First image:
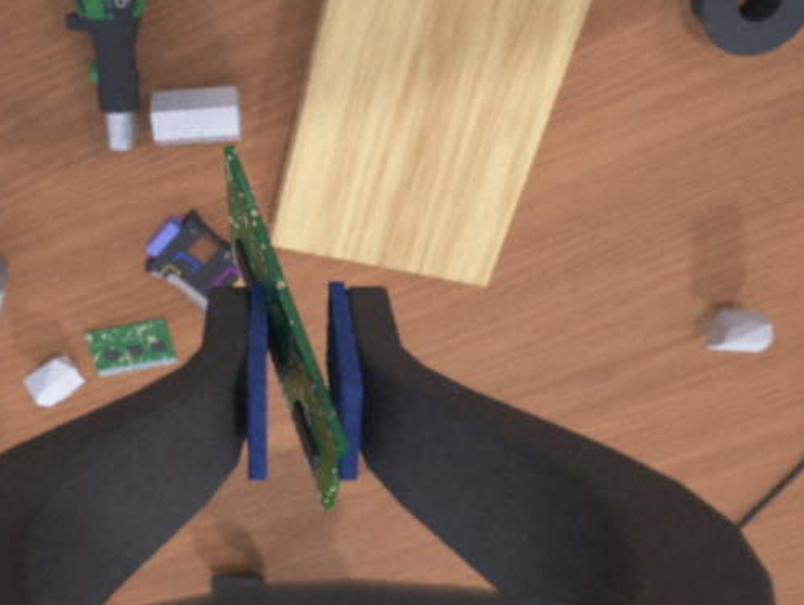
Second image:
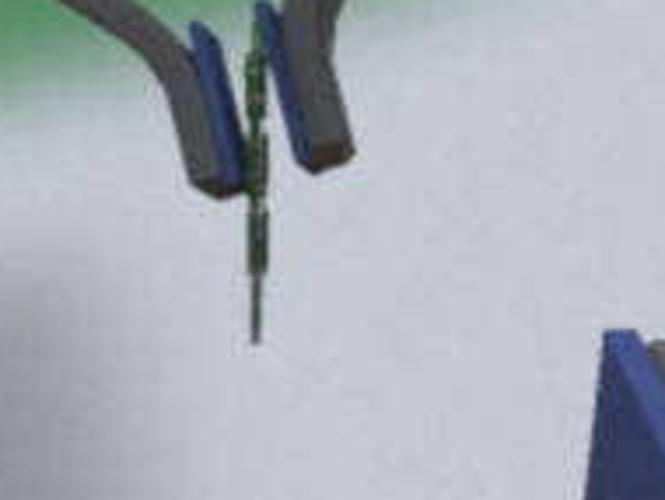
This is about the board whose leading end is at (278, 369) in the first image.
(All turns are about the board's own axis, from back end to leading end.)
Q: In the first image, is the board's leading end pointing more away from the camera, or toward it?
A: away
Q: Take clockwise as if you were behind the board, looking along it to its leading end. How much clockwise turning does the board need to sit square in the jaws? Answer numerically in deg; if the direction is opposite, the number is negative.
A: 18
